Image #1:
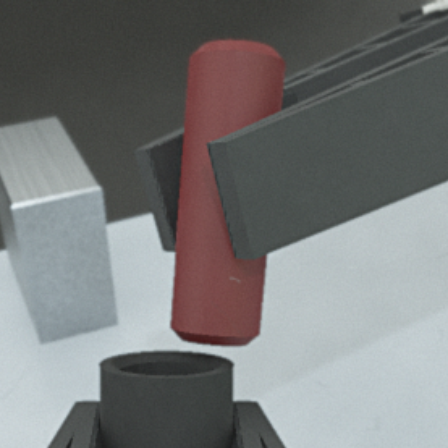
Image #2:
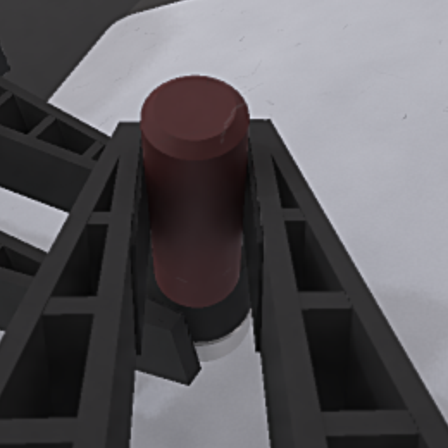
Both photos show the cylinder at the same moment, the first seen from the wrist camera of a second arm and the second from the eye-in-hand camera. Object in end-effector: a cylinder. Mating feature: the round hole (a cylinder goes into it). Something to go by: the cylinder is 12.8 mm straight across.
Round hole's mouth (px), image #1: (166, 363)
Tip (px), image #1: (213, 341)
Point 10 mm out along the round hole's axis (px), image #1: (166, 290)
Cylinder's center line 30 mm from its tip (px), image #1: (232, 121)
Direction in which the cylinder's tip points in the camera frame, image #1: [-0.07, 0.98, 0.18]
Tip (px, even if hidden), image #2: (197, 273)
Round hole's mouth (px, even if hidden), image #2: (197, 238)
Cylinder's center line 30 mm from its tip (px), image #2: (195, 154)
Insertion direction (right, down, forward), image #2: [0.00, 0.71, 0.70]
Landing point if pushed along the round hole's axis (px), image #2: (197, 281)
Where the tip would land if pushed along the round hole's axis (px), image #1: (213, 356)
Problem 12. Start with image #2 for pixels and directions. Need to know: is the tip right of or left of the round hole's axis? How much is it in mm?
0 mm
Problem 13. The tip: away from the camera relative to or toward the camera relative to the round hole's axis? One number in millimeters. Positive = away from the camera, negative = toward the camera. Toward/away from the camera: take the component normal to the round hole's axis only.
-8
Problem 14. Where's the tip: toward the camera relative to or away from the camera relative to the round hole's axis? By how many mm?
Toward, 8 mm
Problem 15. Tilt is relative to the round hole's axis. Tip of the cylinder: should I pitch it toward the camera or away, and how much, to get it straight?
Toward, 5°
